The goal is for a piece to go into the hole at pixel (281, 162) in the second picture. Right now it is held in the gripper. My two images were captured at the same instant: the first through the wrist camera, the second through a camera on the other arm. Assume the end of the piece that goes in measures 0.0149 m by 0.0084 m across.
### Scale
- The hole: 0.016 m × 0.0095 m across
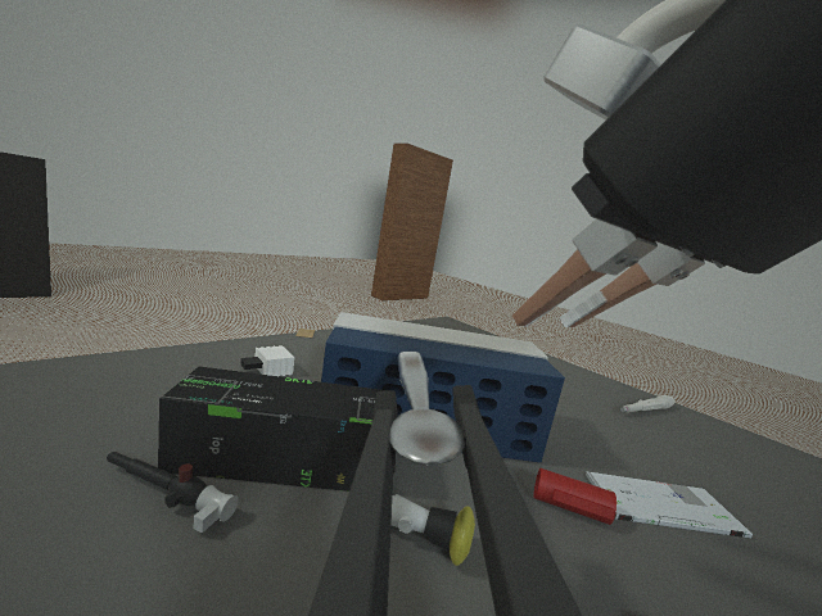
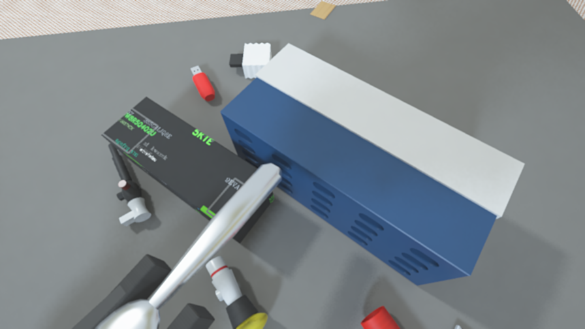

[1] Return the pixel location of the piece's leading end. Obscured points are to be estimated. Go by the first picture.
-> [409, 356]

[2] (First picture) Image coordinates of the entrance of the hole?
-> [396, 371]

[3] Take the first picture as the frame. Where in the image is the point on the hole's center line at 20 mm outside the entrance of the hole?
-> [396, 384]

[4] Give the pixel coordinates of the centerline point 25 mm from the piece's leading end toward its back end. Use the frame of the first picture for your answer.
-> [411, 368]

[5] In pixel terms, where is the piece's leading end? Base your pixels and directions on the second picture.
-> [275, 167]

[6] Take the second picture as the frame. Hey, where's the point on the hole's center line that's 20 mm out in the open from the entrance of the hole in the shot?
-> [261, 185]

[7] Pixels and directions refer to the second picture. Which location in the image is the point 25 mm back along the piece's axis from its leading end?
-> [246, 200]

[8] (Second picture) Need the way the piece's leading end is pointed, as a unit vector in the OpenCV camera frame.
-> [0.58, -0.68, 0.44]

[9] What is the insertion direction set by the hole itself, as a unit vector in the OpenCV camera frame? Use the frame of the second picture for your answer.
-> [0.60, -0.72, 0.35]

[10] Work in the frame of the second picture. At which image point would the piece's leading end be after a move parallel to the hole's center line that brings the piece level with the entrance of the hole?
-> [287, 154]

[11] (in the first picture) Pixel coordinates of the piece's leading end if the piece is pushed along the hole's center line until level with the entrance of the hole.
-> [408, 350]

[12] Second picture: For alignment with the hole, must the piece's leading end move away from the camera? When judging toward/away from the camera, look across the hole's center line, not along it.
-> yes

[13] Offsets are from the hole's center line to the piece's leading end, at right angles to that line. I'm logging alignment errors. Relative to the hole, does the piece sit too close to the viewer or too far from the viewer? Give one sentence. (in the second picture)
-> It sits too close to the viewer.

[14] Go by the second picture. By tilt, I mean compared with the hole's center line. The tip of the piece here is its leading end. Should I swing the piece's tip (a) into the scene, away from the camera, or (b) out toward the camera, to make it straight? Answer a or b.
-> b

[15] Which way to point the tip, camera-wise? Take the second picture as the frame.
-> Toward the camera.

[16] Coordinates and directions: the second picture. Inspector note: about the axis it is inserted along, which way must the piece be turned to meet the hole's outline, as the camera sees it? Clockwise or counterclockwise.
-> clockwise
